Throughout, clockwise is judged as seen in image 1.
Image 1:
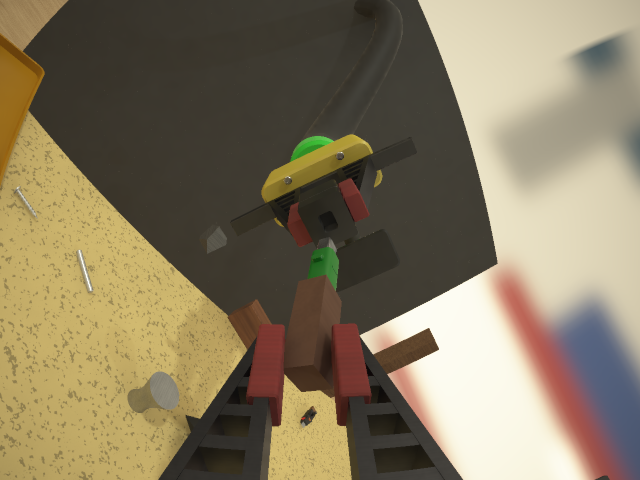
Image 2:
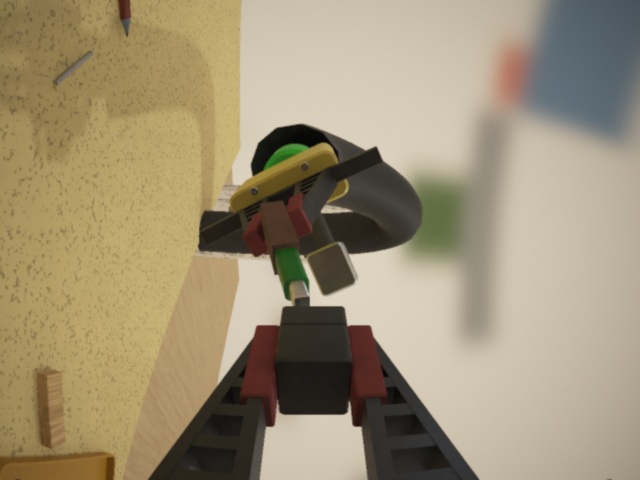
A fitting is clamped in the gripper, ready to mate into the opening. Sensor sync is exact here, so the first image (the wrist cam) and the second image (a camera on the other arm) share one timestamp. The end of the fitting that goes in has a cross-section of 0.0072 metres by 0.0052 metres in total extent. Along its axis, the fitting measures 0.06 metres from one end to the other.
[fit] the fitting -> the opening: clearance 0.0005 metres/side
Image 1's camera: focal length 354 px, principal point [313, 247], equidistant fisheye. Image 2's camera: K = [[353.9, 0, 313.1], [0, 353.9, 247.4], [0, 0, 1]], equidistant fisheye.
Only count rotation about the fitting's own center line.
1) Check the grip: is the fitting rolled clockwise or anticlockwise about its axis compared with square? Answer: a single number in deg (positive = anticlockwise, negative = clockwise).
25
